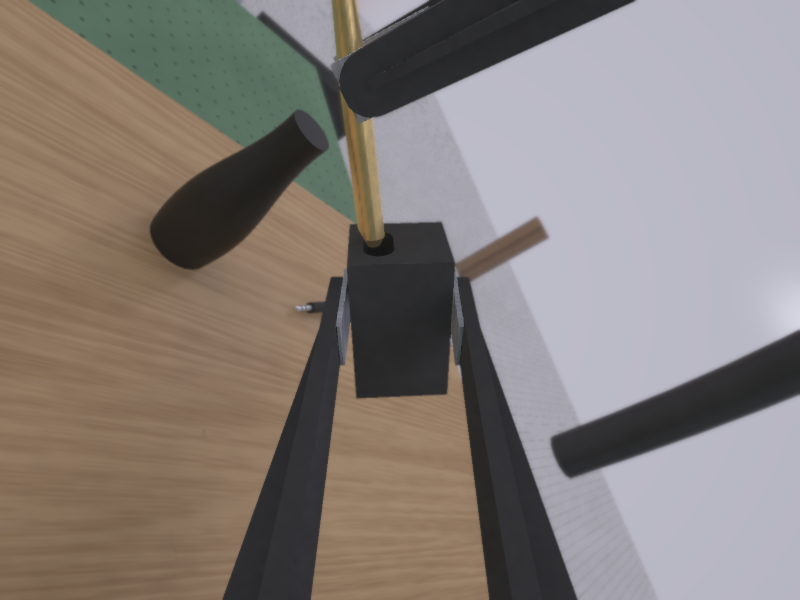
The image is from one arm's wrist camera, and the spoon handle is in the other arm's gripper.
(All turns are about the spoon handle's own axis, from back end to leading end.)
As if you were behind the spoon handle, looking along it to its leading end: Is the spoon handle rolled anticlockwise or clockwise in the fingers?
anticlockwise
